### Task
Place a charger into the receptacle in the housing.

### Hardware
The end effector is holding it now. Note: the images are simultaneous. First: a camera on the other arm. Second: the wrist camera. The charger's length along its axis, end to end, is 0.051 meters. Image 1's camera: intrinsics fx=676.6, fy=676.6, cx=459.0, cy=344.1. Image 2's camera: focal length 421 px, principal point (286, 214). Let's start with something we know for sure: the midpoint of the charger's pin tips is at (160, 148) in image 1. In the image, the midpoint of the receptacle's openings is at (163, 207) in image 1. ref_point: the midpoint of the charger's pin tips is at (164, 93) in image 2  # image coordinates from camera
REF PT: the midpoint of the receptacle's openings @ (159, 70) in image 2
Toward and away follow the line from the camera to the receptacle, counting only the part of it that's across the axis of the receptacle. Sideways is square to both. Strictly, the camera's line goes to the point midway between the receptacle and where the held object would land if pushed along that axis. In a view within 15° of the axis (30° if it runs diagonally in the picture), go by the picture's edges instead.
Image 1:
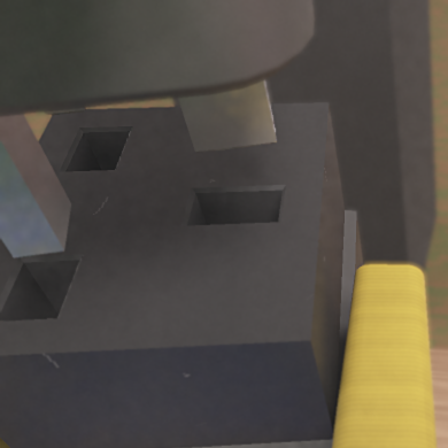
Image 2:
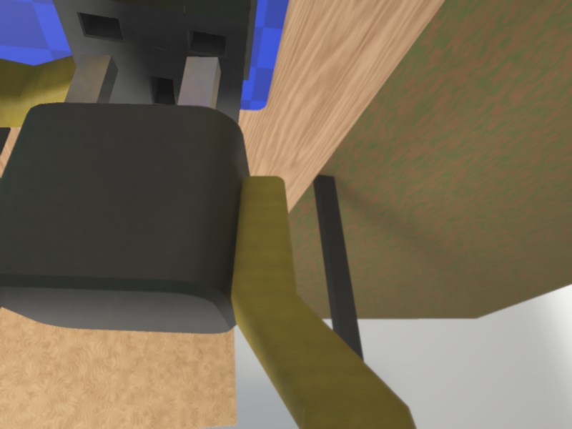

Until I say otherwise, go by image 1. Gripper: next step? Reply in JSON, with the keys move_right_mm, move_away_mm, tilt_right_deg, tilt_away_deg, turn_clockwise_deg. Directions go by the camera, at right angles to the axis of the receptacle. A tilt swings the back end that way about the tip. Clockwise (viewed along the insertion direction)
{"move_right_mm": -1.9, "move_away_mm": -1.4, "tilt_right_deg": -1, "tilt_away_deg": 0, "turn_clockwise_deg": 10}
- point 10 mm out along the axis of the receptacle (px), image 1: (128, 124)
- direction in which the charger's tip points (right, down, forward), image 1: [-0.03, 0.63, 0.78]
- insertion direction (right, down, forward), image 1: [-0.02, 0.63, 0.78]
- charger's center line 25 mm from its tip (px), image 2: (143, 187)
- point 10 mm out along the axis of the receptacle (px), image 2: (151, 102)
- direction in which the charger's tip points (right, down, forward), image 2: [0.04, -0.89, 0.45]
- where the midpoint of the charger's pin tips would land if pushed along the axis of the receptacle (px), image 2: (169, 75)
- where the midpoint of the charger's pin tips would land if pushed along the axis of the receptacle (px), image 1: (178, 194)
